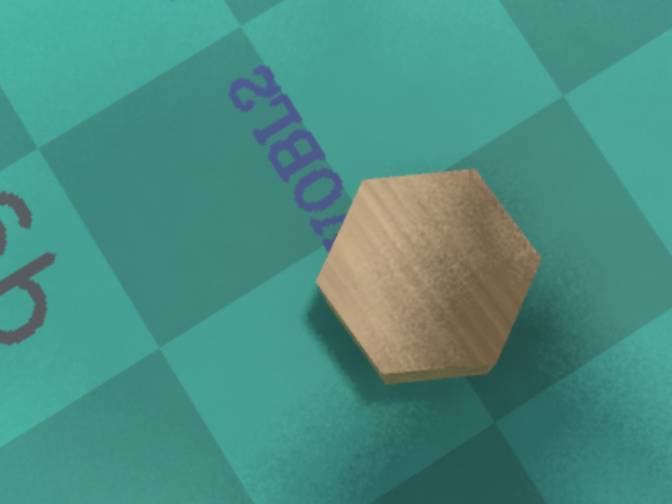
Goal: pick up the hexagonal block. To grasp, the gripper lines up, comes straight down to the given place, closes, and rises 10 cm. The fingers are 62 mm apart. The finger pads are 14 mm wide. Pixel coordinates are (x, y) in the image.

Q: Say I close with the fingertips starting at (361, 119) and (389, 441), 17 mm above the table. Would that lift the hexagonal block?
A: Yes.
